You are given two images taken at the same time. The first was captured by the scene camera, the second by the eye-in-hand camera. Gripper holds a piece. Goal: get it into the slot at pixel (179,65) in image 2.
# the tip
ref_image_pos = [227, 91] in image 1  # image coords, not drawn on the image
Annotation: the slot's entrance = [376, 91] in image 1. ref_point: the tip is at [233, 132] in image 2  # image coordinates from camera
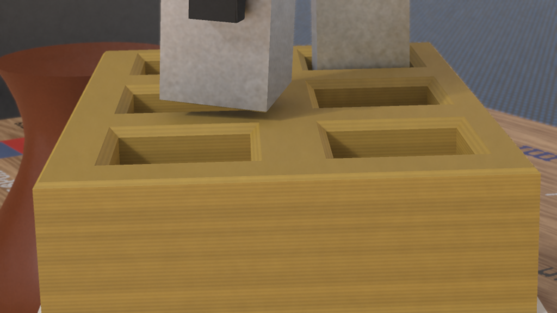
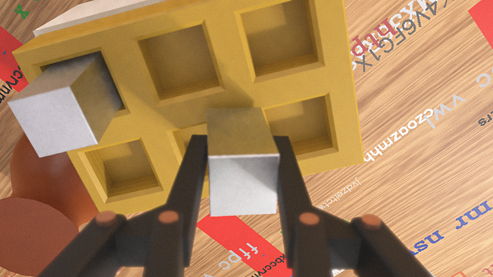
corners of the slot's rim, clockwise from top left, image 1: [313, 81], [427, 78], [444, 102], [320, 106]
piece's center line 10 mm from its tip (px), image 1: [228, 44]
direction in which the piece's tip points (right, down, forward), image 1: [-0.04, 0.94, 0.34]
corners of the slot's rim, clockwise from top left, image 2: [135, 42], [201, 25], [220, 87], [159, 102]
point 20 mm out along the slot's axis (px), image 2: [172, 84]
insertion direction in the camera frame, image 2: [-0.02, -0.49, 0.87]
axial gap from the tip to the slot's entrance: 4 mm
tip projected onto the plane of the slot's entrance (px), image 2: [233, 128]
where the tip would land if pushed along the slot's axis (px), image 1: [227, 109]
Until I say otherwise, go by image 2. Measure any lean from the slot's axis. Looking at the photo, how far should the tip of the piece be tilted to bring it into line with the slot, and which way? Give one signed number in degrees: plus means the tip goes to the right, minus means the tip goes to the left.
3°
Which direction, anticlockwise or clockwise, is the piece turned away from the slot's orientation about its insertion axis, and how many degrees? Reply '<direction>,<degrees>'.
clockwise,15
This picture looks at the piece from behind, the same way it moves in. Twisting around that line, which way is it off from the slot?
Clockwise.
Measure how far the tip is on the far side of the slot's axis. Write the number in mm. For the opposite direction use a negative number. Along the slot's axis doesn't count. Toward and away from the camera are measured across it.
24
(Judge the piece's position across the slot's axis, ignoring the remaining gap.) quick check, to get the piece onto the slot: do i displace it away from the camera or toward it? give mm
toward the camera, 24 mm
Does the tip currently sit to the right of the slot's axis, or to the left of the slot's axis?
right
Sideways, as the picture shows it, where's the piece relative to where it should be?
Too far right
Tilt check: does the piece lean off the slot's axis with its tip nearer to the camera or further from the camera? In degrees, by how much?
further, 5°
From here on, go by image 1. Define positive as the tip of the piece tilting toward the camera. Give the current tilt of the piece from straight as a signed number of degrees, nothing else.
-5
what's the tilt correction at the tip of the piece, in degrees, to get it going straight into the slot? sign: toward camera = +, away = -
+5°
